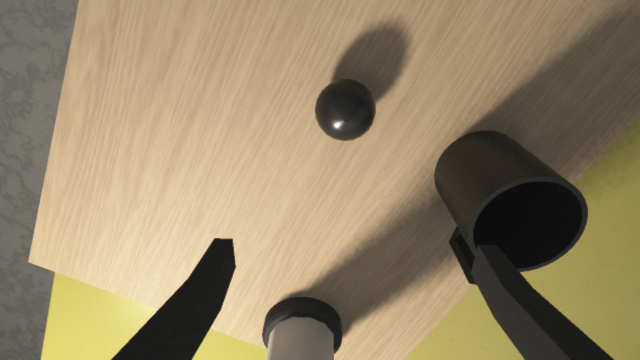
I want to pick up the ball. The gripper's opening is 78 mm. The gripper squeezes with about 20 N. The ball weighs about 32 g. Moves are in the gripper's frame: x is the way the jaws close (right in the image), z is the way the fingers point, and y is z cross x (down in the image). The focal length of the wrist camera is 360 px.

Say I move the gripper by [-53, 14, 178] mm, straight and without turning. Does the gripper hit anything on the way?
Yes.

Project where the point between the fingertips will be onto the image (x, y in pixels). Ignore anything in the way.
[271, 124]

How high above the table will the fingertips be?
24 mm
